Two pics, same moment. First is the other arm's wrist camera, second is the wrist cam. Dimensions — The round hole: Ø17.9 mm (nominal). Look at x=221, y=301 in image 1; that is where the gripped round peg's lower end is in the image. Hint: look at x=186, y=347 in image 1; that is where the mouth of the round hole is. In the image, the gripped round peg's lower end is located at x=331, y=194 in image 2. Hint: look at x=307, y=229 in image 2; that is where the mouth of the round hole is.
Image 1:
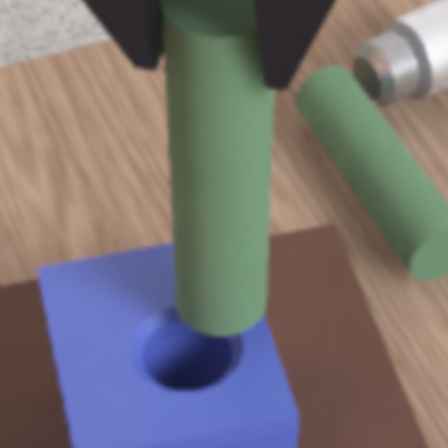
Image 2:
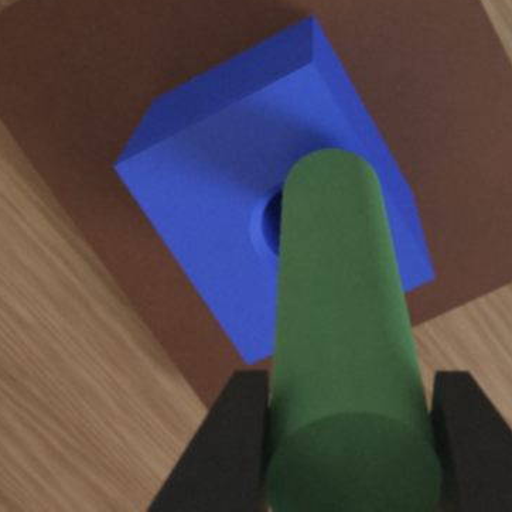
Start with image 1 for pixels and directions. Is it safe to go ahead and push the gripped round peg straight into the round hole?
No. Shift the gripped round peg 7 mm left and 8 mm closer to the camera. Then push it straight in.

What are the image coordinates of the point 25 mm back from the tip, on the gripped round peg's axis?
x=220, y=207

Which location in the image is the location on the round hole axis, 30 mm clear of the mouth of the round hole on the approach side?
x=179, y=238

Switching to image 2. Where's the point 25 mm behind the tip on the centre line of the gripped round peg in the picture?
x=337, y=264

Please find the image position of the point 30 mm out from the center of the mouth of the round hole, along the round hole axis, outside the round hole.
x=305, y=321

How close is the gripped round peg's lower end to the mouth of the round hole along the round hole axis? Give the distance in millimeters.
4 mm

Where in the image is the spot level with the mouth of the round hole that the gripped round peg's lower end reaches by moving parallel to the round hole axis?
x=331, y=183

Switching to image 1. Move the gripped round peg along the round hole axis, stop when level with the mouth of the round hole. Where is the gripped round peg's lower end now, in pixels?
x=221, y=316

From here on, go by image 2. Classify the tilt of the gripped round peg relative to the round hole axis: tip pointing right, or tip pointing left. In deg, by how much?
1 deg left

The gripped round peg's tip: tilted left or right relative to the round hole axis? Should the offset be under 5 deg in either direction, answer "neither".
neither
